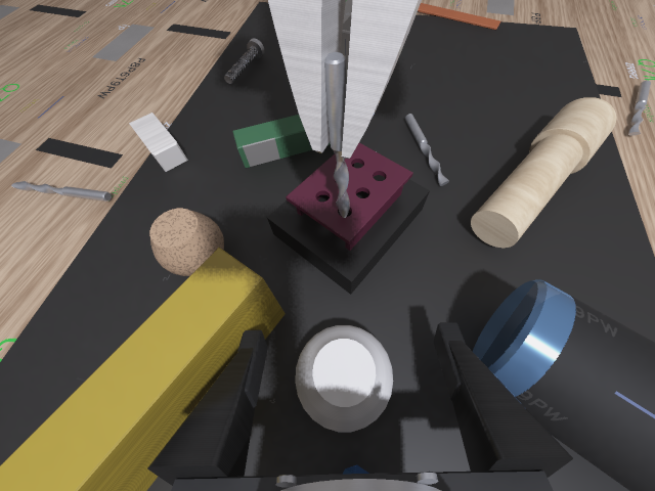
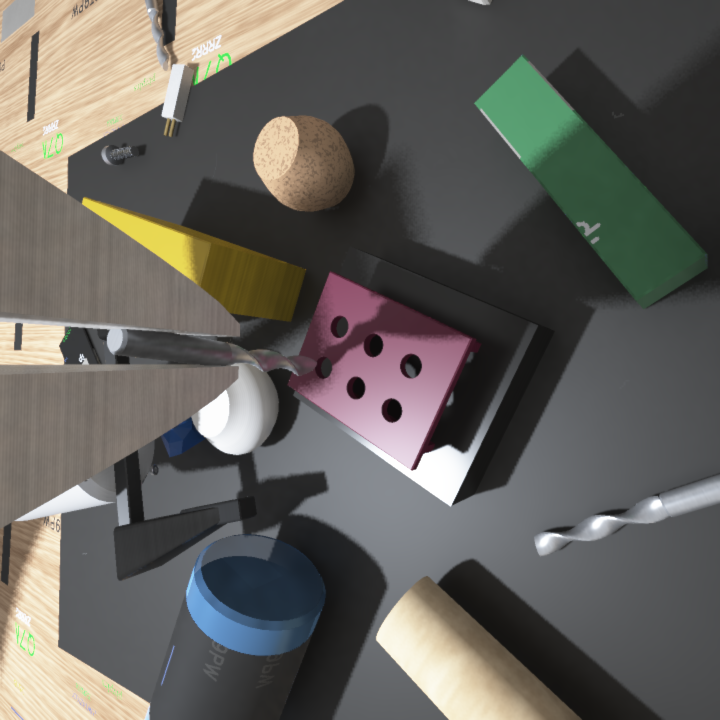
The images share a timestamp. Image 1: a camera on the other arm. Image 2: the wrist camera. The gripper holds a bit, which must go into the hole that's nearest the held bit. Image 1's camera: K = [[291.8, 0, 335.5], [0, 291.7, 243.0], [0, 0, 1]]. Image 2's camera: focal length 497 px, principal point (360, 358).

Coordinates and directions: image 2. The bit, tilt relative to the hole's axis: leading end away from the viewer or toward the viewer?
Away
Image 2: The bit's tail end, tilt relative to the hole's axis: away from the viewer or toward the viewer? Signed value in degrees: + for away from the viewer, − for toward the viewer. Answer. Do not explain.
-5
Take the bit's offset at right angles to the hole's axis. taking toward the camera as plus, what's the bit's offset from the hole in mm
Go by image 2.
-3.5 mm
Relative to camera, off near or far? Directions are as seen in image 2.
Far
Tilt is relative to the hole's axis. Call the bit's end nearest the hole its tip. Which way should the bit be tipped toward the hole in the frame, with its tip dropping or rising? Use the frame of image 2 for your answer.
rising
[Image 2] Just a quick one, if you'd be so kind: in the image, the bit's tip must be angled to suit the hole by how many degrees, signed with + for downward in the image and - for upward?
-4°
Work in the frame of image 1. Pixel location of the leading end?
(343, 213)
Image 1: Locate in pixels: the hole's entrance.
(344, 211)
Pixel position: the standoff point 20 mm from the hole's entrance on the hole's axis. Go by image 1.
(345, 184)
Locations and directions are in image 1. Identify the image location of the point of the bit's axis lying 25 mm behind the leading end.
(340, 173)
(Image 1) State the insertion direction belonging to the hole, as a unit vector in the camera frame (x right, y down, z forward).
[0.02, 0.48, 0.87]
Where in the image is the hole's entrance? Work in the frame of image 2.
(323, 367)
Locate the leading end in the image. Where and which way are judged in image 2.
(309, 367)
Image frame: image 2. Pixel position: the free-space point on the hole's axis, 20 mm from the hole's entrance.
(280, 366)
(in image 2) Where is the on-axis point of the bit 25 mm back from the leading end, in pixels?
(258, 359)
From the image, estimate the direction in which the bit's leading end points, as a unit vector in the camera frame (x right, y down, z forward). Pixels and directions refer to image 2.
[0.50, 0.10, 0.86]
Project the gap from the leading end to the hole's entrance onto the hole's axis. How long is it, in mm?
3.0 mm
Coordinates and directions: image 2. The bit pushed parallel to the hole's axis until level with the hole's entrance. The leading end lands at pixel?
(315, 367)
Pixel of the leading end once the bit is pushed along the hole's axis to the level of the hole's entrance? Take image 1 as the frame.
(343, 216)
